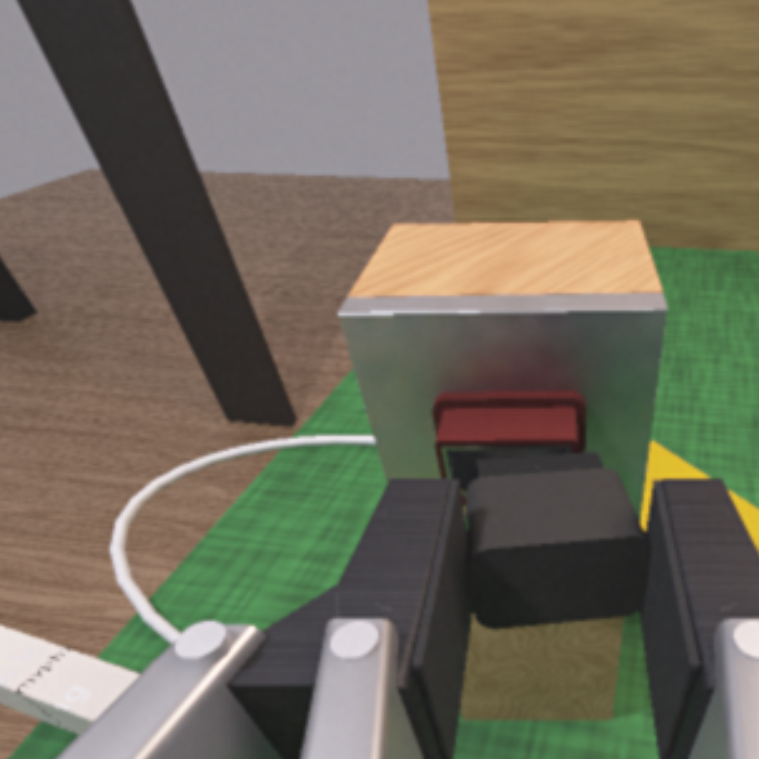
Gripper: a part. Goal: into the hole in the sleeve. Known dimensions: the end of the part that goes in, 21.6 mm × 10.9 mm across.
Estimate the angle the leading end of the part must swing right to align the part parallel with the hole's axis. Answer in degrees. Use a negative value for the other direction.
+7
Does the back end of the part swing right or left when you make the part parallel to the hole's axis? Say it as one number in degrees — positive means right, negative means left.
-7
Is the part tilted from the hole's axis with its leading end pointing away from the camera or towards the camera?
Away
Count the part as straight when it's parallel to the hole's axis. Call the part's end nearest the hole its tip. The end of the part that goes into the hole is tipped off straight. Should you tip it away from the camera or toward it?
toward
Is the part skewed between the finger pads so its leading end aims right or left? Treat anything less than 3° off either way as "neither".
Left
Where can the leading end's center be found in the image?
x=538, y=482
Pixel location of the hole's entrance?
x=508, y=474
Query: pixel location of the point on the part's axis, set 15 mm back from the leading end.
x=548, y=527
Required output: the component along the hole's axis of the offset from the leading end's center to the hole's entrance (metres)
0.0022
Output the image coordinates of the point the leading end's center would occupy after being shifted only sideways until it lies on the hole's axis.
x=508, y=482
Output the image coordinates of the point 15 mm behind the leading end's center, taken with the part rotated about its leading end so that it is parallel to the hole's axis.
x=536, y=537
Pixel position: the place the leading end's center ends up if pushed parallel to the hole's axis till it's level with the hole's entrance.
x=539, y=474
